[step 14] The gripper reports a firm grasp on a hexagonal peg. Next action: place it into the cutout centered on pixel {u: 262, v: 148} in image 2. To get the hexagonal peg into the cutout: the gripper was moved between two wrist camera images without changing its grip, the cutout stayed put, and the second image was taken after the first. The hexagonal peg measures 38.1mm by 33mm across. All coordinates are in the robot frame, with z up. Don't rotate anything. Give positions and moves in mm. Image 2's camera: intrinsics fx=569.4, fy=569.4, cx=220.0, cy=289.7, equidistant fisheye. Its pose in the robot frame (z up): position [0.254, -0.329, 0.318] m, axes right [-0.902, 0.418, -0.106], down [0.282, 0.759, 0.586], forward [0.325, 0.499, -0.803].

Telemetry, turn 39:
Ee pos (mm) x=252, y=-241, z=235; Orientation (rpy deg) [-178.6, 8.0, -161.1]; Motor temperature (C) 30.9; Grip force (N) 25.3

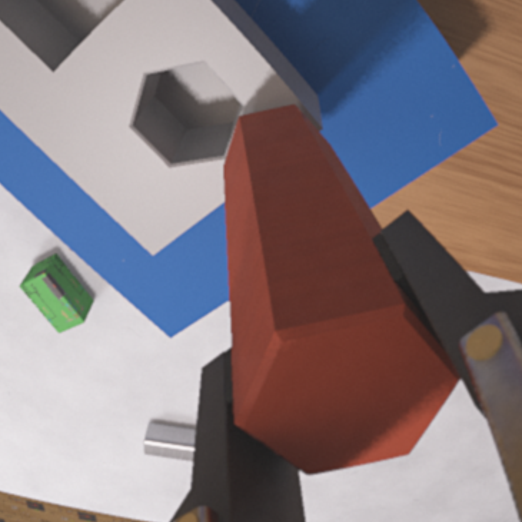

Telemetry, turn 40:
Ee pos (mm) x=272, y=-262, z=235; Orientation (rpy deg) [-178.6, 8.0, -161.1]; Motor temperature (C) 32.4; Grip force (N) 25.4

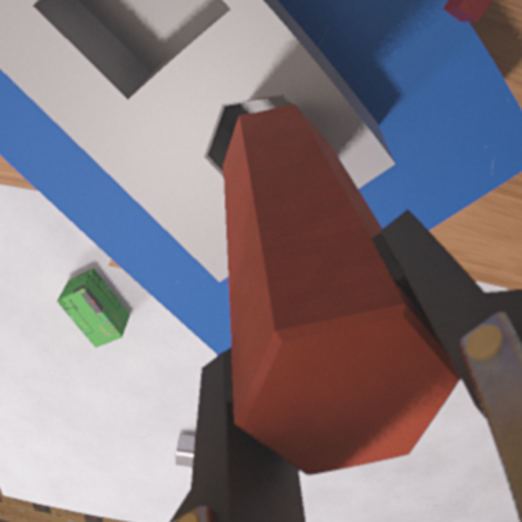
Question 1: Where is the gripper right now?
x=272, y=-262, z=235

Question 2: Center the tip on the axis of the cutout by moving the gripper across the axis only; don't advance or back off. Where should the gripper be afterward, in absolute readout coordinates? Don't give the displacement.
x=276, y=-265, z=235

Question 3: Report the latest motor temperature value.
32.4 C

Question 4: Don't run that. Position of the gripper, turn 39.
x=252, y=-241, z=235

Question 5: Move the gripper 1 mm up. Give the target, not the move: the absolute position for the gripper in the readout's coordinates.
x=272, y=-262, z=236
